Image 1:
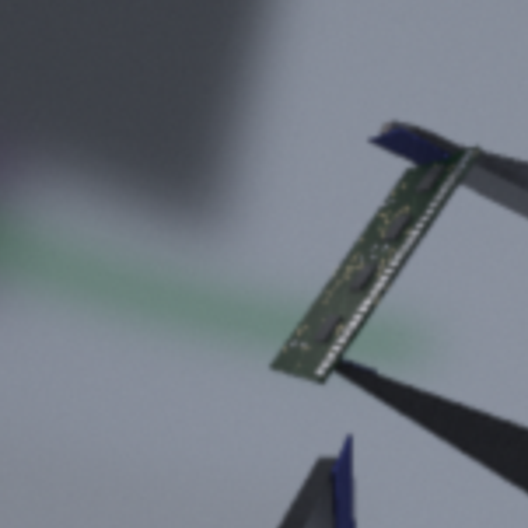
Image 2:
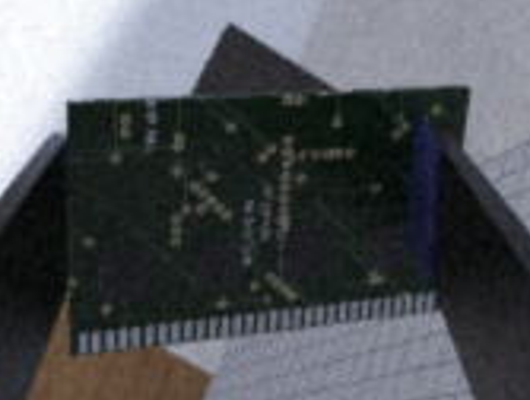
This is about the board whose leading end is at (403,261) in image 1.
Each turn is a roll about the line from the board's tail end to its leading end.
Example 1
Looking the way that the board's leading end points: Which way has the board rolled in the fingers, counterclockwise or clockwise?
Counterclockwise

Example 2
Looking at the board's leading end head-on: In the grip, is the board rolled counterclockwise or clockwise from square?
Clockwise

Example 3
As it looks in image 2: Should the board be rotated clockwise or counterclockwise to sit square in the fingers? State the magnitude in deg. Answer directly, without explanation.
Clockwise, 16°

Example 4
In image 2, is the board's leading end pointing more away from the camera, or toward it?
Away
